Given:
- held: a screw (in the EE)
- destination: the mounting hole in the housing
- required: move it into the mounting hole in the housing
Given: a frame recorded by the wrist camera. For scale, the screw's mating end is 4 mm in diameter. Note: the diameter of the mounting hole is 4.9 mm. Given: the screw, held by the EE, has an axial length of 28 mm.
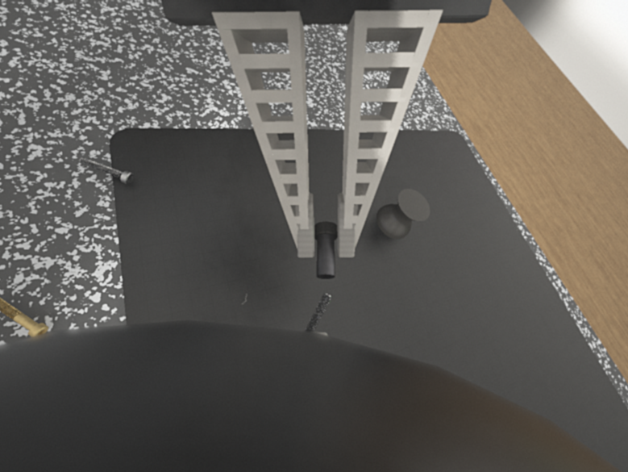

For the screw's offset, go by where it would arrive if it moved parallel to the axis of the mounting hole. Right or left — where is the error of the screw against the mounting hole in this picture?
Right

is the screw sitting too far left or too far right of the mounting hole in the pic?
too far right

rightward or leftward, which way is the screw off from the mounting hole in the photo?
rightward

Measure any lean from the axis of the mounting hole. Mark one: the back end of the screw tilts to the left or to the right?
left
